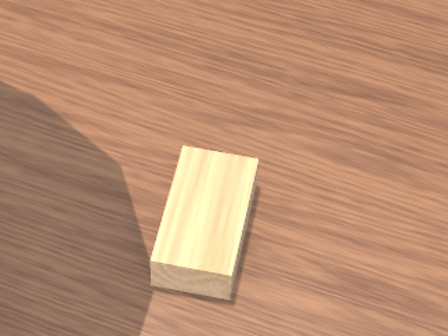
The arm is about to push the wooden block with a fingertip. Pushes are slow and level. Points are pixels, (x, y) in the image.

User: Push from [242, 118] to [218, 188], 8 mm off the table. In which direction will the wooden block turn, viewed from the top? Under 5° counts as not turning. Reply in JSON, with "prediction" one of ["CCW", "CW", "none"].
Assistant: {"prediction": "none"}
